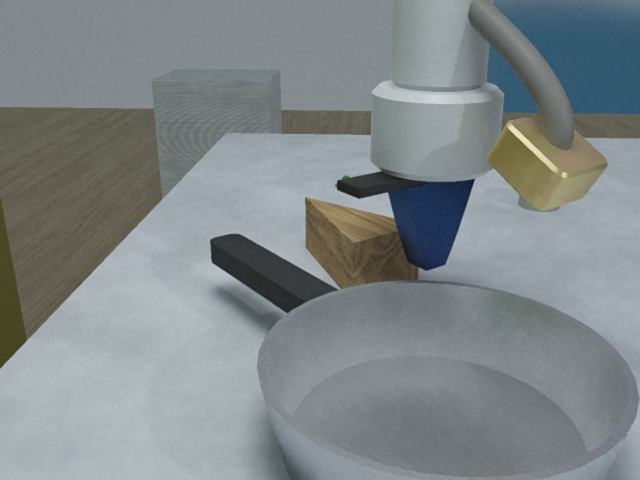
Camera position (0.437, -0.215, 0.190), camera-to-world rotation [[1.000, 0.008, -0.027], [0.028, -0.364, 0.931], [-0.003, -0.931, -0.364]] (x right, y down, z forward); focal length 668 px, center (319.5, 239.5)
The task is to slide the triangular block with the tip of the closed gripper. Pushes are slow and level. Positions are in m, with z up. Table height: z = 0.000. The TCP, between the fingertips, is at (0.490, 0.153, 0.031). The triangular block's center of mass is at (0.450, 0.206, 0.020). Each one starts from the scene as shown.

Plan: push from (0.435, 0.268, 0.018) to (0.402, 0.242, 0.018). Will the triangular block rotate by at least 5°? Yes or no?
Yes

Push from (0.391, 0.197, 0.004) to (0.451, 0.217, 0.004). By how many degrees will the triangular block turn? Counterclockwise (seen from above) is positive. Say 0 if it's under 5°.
-53

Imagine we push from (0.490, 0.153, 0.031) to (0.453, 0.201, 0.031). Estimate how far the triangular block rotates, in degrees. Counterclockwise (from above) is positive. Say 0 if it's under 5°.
0

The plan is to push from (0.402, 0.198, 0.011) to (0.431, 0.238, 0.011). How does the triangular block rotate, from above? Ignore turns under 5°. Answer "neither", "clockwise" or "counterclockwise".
clockwise

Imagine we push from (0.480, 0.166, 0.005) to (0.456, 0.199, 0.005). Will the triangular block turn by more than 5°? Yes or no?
No

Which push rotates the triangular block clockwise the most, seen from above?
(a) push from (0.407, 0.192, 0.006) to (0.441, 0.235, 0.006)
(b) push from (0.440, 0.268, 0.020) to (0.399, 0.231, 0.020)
(a)

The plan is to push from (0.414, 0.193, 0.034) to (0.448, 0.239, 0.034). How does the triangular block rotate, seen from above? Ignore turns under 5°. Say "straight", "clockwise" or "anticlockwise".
clockwise

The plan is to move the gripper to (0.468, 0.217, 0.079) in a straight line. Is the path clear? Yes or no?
Yes

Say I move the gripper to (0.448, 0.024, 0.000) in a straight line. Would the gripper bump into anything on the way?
Yes
